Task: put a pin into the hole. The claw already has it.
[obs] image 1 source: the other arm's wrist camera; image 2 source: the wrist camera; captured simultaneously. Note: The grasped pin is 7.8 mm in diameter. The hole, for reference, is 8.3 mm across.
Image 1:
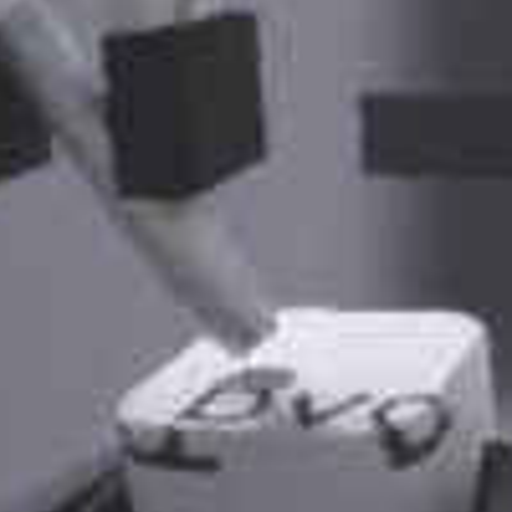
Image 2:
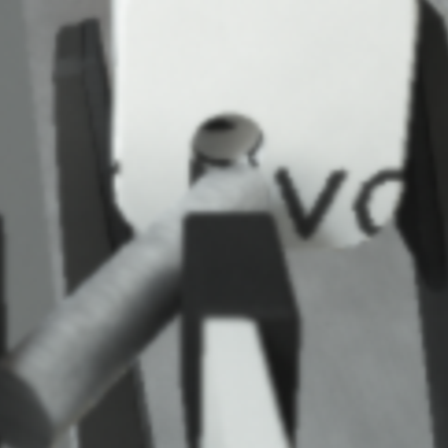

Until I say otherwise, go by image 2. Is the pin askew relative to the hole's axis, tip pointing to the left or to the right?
Right

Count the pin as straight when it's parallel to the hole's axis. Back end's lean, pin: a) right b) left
b

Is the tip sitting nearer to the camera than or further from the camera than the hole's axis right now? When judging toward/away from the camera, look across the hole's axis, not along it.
Further

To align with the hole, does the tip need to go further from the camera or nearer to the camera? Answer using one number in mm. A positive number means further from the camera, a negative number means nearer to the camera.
-2.5

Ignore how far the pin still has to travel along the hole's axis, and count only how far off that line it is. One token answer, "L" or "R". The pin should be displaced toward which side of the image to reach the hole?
L

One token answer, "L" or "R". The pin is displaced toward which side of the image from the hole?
R
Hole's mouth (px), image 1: [257, 380]
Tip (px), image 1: [258, 344]
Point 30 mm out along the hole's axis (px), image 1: [225, 81]
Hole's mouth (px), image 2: [228, 146]
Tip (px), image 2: [247, 187]
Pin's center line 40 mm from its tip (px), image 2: [16, 412]
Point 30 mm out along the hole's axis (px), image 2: [267, 326]
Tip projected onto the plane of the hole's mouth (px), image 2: [242, 164]
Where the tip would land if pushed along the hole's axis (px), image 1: [264, 388]

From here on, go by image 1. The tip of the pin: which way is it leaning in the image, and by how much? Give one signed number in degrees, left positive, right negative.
-32°
